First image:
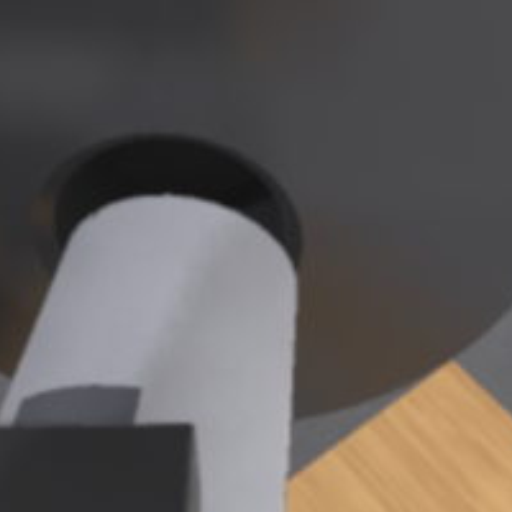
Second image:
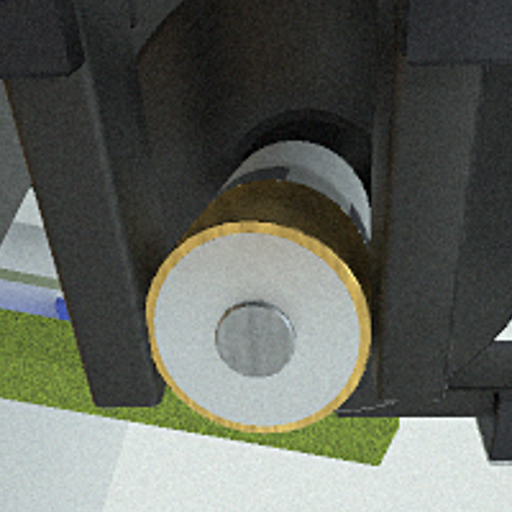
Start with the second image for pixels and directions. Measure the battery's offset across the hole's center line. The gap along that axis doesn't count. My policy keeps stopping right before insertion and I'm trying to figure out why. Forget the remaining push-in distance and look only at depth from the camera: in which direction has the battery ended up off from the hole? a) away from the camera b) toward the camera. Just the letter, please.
a
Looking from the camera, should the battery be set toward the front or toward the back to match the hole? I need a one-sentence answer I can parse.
It should be set toward the front.
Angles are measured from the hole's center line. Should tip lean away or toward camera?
toward
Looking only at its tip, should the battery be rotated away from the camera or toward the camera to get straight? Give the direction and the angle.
Toward the camera, 4°
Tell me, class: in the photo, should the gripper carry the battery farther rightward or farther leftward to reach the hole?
It should carry it farther rightward.
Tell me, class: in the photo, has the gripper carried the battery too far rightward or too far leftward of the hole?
It has carried it too far leftward.
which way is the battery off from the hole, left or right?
left
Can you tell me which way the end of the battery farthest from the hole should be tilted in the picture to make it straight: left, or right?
Right
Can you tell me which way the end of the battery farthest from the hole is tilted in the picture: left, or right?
Left
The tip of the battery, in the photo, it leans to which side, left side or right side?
right
